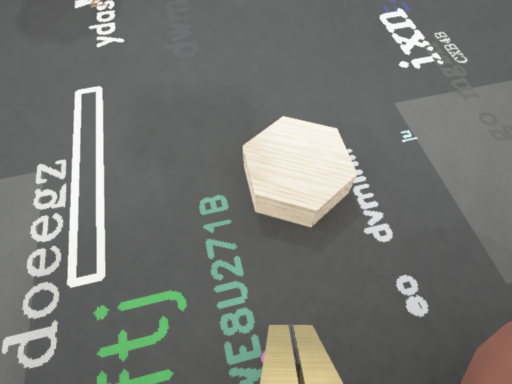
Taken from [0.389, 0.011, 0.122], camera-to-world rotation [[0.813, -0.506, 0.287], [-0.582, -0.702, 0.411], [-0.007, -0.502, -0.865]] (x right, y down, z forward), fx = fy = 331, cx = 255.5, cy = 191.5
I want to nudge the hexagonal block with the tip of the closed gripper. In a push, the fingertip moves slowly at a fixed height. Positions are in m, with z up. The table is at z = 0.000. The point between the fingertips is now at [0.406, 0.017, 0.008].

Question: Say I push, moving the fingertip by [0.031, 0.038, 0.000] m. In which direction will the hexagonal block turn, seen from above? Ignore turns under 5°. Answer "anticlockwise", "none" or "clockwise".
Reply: none

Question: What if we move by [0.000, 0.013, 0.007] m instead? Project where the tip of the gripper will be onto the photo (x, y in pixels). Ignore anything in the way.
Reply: [266, 293]

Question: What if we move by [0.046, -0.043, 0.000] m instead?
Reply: [496, 363]

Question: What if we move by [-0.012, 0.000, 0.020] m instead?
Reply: [261, 350]
